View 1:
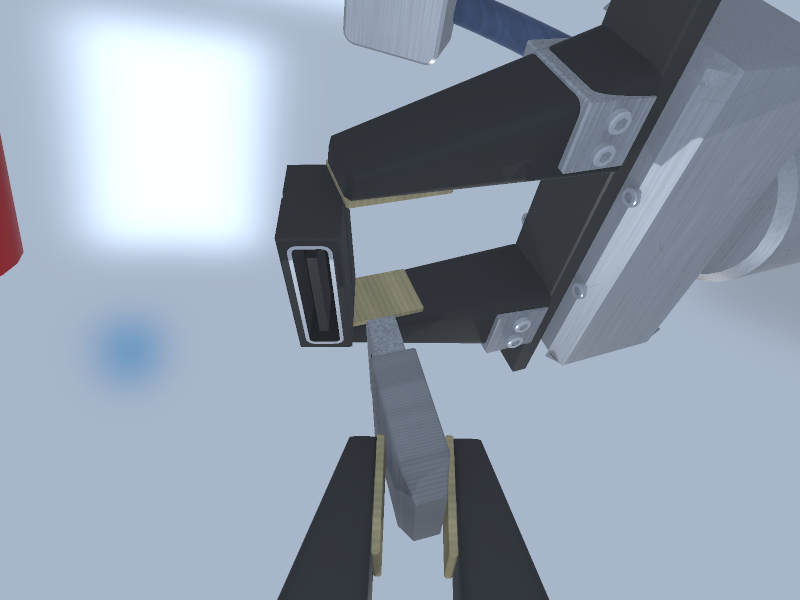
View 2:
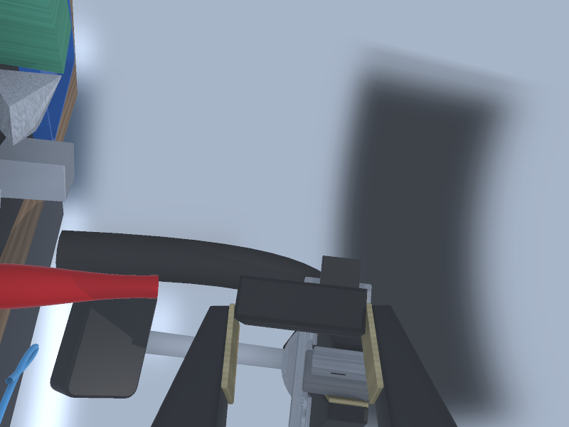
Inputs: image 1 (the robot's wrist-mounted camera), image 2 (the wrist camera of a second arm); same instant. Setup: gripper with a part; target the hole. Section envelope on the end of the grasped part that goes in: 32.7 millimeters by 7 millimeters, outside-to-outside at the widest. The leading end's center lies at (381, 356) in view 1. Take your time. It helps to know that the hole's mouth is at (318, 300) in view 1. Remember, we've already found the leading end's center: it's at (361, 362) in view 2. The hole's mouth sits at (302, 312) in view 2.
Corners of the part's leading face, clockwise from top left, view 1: (365, 320), (395, 313), (395, 385), (370, 391)
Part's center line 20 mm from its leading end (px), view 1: (402, 426)
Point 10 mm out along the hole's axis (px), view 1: (314, 337)
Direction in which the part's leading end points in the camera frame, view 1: [-0.25, -0.76, 0.60]
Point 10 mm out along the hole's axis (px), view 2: (302, 315)
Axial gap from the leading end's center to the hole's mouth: 1.1 mm
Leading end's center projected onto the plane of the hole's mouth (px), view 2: (362, 362)
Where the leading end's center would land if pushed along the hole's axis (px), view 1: (381, 352)
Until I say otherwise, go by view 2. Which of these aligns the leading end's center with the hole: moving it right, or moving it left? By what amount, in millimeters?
19.7 mm left
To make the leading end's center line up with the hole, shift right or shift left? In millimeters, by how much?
19.7 mm left
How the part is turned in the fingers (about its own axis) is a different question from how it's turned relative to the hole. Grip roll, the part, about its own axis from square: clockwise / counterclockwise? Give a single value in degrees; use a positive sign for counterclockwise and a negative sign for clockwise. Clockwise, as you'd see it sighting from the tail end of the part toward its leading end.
0
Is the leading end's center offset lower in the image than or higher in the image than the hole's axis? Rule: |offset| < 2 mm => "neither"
Lower
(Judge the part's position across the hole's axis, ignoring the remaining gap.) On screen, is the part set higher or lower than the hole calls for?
lower
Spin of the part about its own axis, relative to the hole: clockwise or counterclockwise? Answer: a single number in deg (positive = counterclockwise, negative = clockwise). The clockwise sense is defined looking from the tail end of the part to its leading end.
0
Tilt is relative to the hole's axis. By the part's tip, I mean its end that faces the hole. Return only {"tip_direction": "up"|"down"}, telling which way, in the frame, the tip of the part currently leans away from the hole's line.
{"tip_direction": "up"}
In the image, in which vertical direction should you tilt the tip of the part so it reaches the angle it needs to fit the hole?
Down
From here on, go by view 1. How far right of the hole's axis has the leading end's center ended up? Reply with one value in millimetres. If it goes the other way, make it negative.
15.7
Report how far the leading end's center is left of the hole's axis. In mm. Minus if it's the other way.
-15.7
